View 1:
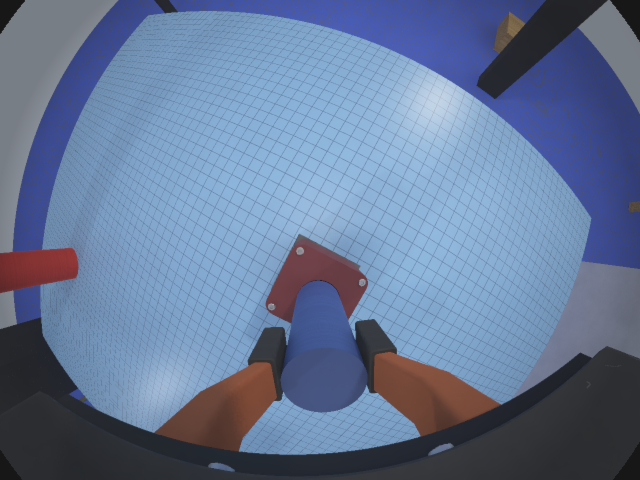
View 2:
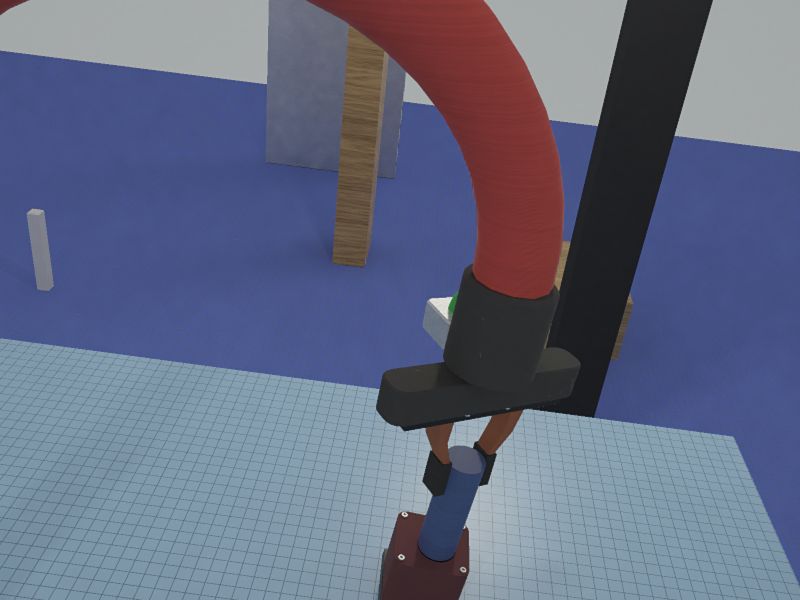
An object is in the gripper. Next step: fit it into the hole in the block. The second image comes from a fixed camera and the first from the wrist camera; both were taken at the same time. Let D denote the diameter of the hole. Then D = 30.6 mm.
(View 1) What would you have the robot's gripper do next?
It's lined up and straight, so push it straight in.
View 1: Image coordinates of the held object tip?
(318, 301)
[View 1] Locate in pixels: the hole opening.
(318, 301)
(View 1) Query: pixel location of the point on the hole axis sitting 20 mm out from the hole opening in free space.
(319, 311)
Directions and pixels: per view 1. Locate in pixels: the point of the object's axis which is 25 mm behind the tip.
(319, 315)
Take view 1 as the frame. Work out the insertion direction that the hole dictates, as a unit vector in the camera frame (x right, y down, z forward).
[-0.02, -0.08, 1.00]
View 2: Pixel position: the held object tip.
(436, 545)
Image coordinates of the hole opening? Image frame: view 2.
(436, 546)
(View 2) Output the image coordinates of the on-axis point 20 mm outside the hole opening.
(442, 528)
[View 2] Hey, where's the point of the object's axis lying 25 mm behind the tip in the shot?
(444, 522)
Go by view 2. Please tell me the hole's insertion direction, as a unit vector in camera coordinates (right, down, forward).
[-0.21, 0.84, 0.50]
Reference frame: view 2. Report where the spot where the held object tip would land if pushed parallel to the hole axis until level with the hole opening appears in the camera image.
(436, 546)
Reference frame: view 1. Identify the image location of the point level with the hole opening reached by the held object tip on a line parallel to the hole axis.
(317, 300)
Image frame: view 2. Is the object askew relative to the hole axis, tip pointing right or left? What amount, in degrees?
0 degrees
